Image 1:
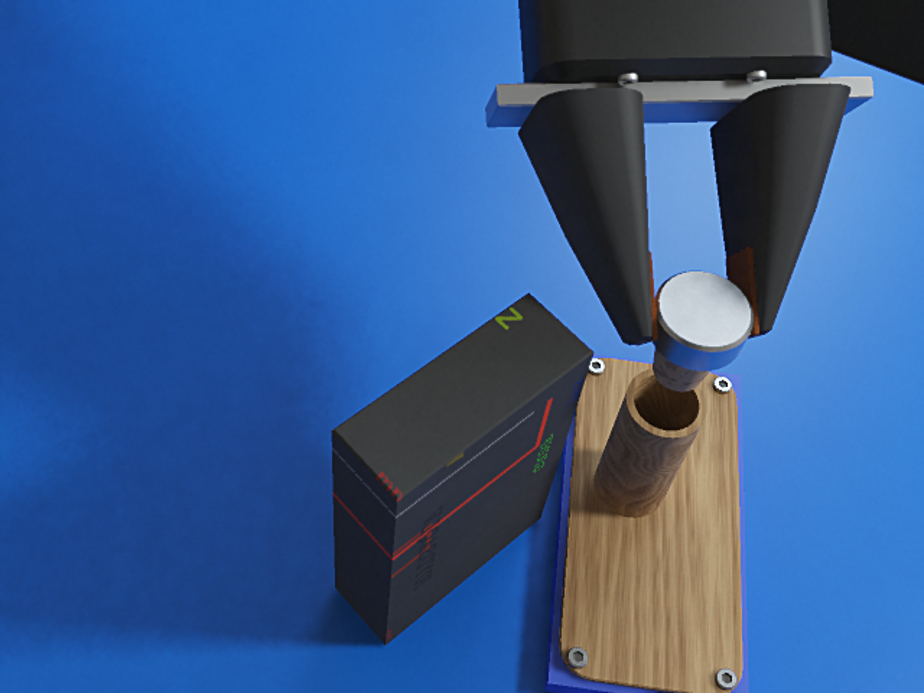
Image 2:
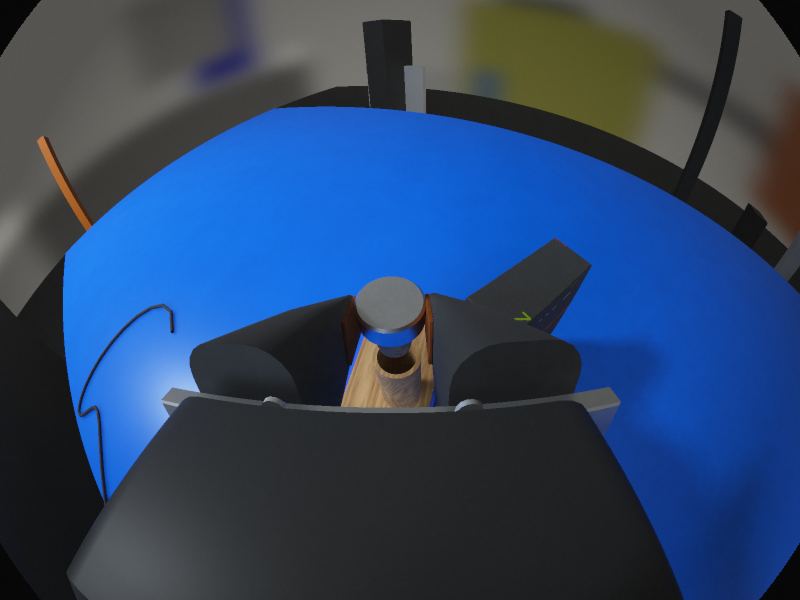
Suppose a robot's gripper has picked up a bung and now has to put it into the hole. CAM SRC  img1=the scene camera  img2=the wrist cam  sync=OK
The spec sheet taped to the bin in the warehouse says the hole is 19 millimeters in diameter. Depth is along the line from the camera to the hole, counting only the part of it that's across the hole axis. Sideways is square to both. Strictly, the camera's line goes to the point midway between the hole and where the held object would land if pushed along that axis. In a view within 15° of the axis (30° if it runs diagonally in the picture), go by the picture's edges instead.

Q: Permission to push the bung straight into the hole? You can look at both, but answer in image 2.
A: No. Move the bung 1 mm away from the viewer. Then slide it straight in.
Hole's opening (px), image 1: [666, 402]
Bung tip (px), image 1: [677, 370]
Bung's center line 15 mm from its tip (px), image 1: [691, 339]
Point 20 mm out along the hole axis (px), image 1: [683, 363]
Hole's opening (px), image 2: [396, 356]
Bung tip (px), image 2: [394, 343]
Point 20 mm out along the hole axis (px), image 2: [394, 333]
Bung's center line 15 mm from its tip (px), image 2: [392, 323]
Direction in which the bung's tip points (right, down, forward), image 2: [0.05, 0.62, 0.78]
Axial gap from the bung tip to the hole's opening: 15 mm
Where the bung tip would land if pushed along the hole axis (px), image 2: [396, 358]
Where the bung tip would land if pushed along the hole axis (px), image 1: [665, 397]
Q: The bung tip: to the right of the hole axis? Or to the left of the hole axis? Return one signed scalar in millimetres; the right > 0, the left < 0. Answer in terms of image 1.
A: -1
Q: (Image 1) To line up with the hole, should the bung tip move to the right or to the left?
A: Right
